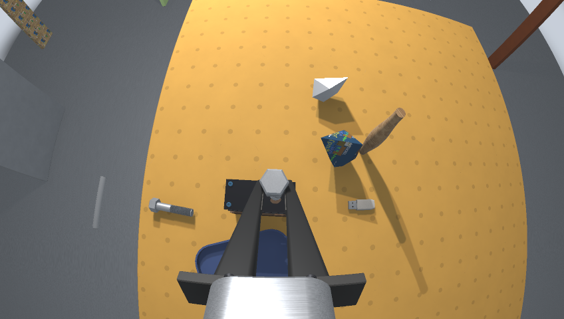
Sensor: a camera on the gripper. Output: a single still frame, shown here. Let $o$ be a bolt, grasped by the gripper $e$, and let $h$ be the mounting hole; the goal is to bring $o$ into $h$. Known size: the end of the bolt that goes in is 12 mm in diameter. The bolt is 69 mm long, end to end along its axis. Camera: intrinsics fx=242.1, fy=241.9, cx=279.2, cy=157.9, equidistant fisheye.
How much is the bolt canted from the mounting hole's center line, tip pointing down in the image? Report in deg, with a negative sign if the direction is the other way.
0
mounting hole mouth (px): (275, 197)
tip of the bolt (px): (275, 194)
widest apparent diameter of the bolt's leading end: 12 px
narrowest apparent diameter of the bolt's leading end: 11 px
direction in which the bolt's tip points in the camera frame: [0.00, 0.28, 0.96]
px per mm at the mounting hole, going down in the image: 0.9
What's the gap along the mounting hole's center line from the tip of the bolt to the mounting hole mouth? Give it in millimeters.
Unclear when looking along the axis: about 0 to 27 mm. A side view would help.
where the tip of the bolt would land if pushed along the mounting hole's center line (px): (276, 197)
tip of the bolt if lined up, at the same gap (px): (274, 195)
